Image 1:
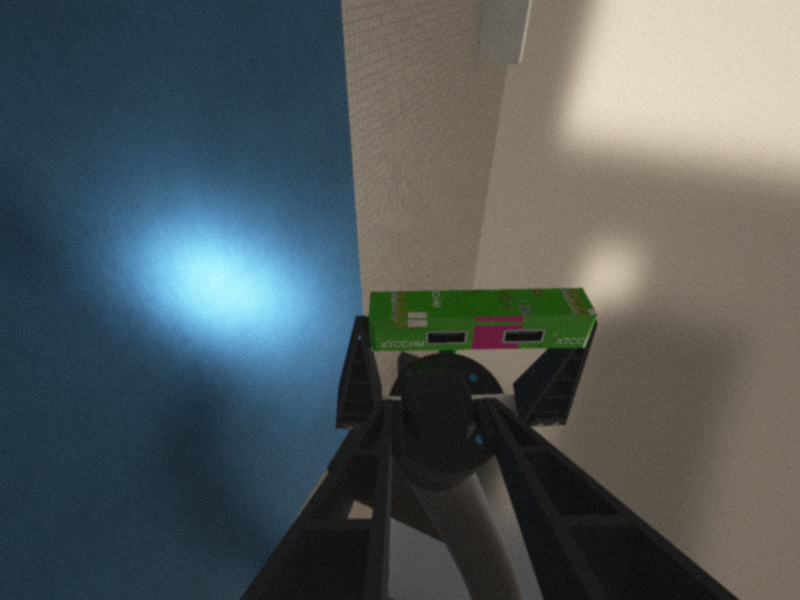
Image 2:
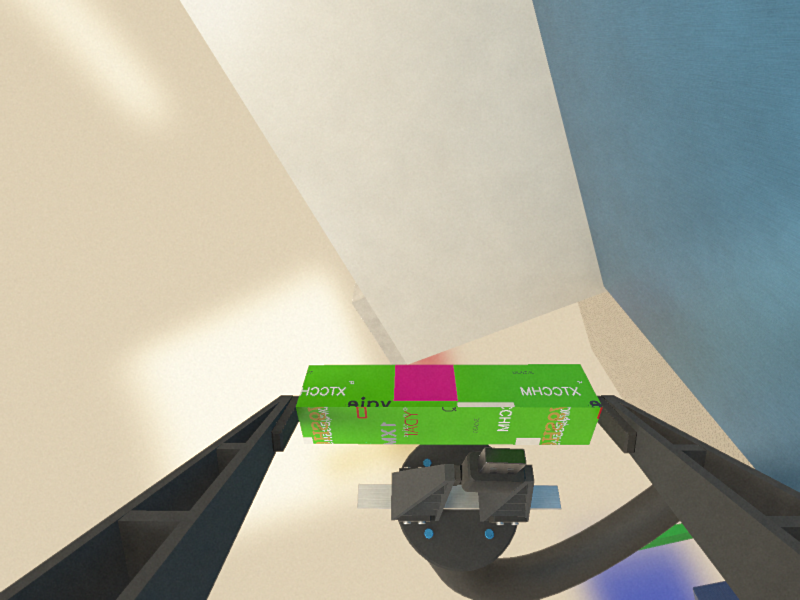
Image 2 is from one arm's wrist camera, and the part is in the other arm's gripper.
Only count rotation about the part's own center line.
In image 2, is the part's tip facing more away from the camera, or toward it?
Toward
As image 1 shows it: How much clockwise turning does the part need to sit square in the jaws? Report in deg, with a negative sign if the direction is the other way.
1
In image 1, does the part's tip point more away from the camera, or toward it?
Away
